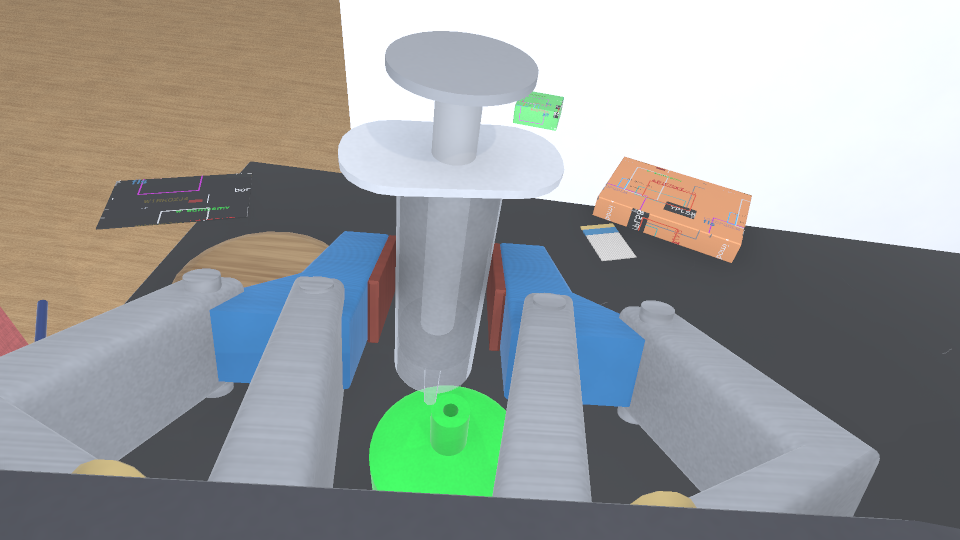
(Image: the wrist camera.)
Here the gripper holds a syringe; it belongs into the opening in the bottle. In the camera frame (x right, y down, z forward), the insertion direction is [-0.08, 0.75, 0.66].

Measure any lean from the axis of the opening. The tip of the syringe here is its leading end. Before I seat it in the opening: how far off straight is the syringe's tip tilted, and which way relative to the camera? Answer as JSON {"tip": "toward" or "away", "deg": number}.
{"tip": "away", "deg": 2}
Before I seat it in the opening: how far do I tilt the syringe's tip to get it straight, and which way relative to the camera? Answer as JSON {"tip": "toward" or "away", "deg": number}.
{"tip": "toward", "deg": 2}
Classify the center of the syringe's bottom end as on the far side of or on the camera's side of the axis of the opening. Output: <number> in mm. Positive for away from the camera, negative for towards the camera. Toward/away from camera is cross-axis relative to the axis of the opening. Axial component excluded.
-4.2
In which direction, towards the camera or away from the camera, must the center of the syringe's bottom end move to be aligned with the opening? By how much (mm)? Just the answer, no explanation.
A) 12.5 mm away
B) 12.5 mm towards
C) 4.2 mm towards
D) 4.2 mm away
D
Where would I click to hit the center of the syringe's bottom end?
[429, 399]
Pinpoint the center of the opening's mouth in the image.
[450, 410]
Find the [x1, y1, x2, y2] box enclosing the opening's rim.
[443, 403, 458, 416]
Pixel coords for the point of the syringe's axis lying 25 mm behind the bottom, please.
[435, 337]
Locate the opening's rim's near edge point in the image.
[450, 416]
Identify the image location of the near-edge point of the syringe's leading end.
[429, 405]
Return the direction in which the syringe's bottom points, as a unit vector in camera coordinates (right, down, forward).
[-0.12, 0.72, 0.68]
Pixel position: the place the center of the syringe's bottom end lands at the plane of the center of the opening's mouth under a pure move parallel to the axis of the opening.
[429, 422]
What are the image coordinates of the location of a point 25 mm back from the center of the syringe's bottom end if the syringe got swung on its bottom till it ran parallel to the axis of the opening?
[432, 334]
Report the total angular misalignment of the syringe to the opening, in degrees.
3
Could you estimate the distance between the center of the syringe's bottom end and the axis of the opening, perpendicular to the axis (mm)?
7.0
